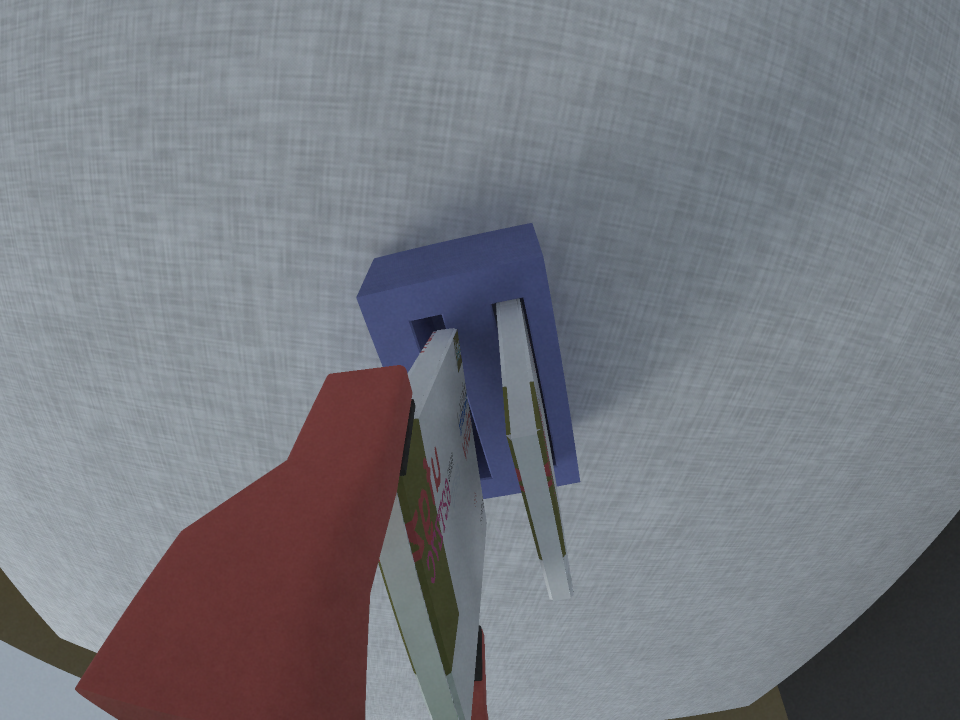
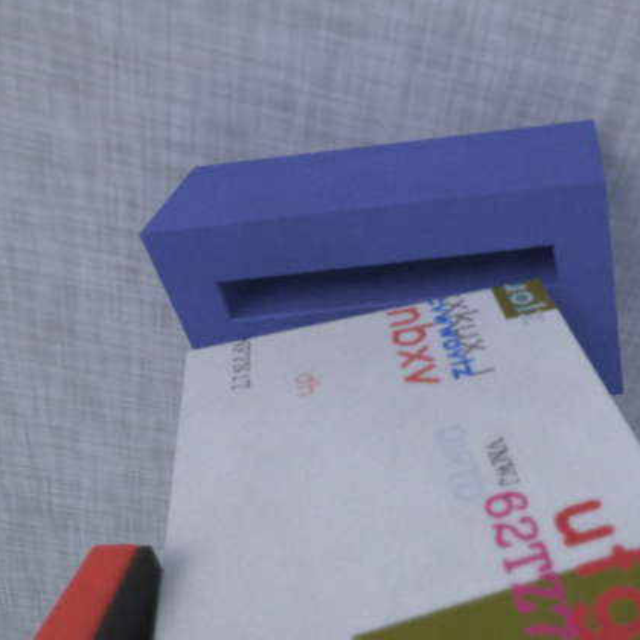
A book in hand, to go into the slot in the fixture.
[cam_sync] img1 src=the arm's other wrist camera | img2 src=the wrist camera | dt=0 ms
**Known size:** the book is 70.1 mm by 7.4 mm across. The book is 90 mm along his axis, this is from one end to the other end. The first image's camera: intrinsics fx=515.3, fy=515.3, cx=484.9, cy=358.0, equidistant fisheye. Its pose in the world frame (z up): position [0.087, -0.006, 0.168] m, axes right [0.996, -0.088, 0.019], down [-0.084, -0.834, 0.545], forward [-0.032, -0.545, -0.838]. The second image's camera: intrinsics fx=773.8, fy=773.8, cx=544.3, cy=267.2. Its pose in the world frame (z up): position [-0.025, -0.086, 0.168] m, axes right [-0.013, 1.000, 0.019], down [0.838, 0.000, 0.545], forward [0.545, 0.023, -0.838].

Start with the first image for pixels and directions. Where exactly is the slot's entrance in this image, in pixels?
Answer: (455, 409)
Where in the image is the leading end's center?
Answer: (462, 433)
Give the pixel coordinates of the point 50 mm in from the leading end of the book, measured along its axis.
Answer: (444, 518)
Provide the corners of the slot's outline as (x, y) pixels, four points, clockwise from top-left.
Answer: (410, 321), (441, 315), (491, 477), (466, 481)
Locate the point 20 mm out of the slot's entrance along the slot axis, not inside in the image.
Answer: (453, 448)
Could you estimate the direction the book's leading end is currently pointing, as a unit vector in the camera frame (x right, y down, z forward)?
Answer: [0.05, -0.28, 0.96]
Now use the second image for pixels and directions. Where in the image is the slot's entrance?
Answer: (388, 284)
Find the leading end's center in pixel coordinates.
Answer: (374, 324)
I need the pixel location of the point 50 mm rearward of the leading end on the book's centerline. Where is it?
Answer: (418, 504)
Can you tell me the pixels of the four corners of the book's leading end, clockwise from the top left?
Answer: (191, 351), (534, 279), (535, 300), (199, 373)
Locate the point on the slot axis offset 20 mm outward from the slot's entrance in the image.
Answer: (373, 342)
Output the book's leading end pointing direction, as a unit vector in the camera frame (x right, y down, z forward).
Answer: [-0.31, -0.49, 0.81]
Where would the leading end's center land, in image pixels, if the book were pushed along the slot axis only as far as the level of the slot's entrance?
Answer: (382, 293)
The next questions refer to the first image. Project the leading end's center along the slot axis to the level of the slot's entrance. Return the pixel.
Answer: (462, 411)
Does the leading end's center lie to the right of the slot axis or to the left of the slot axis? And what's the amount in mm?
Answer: right, 2.5 mm
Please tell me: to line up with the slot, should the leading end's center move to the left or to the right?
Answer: left
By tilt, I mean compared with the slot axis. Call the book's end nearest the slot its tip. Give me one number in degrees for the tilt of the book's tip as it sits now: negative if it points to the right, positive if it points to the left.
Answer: -5°
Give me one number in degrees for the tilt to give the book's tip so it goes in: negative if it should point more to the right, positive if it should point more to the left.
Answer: +5°
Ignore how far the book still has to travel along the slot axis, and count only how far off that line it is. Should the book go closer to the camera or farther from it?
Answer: Closer
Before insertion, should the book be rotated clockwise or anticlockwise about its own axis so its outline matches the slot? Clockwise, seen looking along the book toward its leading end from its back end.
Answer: anticlockwise
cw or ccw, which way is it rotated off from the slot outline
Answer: cw
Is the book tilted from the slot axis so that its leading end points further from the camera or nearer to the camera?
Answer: further
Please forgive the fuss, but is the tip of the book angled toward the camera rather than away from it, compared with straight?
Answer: No
